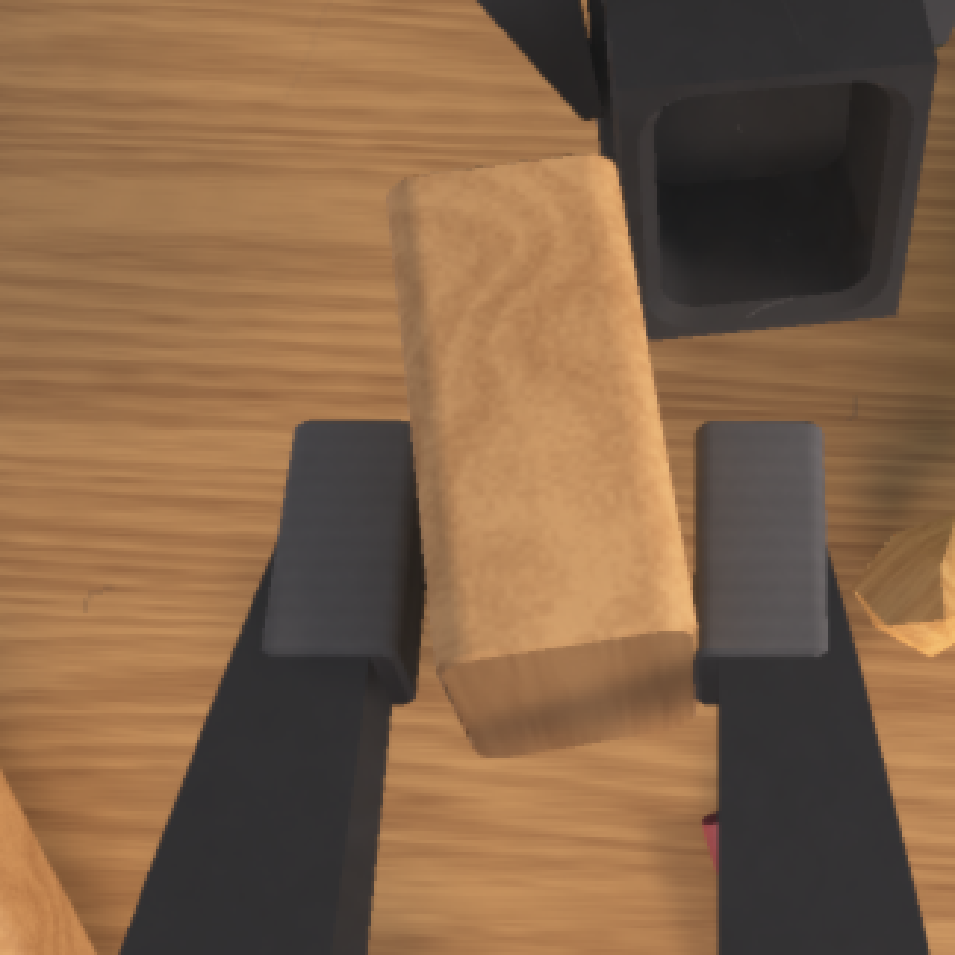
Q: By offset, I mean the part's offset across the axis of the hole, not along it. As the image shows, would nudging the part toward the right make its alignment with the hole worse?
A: No

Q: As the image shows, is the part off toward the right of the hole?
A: No

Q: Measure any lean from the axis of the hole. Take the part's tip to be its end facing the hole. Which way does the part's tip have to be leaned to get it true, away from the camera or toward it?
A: Away

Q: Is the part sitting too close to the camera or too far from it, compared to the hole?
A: Too close

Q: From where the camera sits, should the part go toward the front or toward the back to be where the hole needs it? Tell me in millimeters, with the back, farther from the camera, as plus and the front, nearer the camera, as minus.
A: +3.7 mm

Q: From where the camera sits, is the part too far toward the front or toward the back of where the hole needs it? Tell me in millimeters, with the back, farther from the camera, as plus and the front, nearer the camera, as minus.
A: -3.7 mm

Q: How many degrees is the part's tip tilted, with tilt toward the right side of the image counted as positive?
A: -3°

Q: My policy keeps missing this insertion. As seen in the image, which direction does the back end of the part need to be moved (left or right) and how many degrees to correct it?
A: Left, 3 degrees
